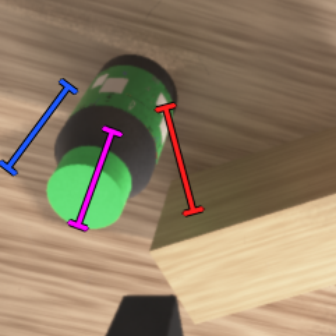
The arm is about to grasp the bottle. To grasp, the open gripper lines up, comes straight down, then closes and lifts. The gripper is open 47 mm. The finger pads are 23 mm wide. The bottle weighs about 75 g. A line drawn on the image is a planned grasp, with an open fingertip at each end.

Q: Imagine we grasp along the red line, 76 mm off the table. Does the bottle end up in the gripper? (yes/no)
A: no
